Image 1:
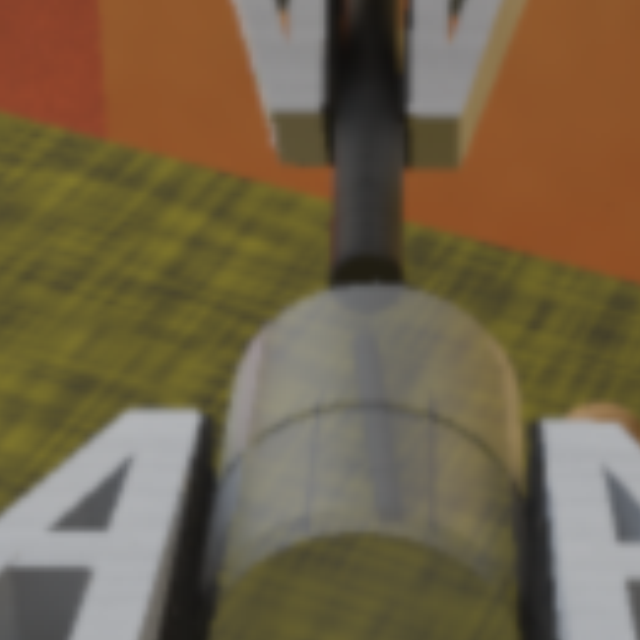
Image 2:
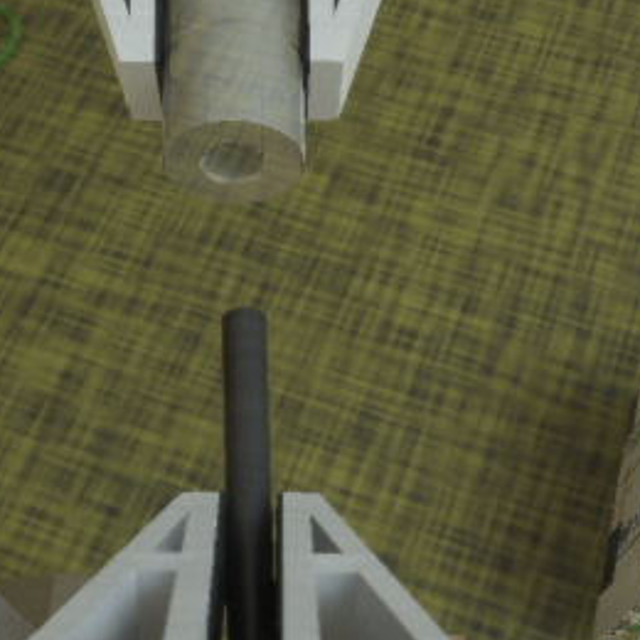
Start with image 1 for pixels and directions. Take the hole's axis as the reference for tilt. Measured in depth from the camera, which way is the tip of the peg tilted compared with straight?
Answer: Away from the camera
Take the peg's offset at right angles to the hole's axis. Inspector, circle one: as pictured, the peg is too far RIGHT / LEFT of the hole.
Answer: Left
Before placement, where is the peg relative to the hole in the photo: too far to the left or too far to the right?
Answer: It's too far to the left.
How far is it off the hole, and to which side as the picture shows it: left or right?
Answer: 1.1 mm to the left
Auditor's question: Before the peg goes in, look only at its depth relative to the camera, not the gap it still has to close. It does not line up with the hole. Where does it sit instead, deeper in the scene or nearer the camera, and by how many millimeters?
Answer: Deeper in the scene, 1.6 mm
